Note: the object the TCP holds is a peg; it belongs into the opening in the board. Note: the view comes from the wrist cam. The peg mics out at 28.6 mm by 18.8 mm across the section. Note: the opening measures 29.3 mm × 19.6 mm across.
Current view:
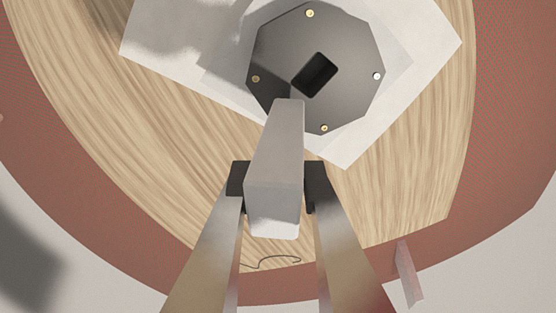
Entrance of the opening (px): (314,75)
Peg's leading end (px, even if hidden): (288,119)
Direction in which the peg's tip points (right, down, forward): [0.11, -0.55, 0.83]
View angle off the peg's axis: 24°
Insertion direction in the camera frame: [-0.01, -0.63, 0.78]
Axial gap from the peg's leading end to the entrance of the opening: 16.9 mm
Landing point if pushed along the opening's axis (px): (287,107)
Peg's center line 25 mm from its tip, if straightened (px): (290,141)
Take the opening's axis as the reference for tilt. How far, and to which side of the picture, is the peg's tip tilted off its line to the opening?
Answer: 5° to the right
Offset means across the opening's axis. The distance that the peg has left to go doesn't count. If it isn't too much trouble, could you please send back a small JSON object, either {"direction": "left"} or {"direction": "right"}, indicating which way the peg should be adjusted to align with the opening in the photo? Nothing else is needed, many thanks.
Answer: {"direction": "right"}
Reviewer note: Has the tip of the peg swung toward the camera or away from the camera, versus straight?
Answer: The tip has swung 7° away from the camera.
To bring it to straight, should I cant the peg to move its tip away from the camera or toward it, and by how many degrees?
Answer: Tip toward the camera, 7°
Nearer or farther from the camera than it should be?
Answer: farther
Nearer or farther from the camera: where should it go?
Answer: nearer
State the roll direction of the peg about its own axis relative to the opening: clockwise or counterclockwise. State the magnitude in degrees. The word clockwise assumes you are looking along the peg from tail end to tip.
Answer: 38° counterclockwise
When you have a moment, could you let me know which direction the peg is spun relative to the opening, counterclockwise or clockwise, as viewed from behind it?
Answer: Counterclockwise
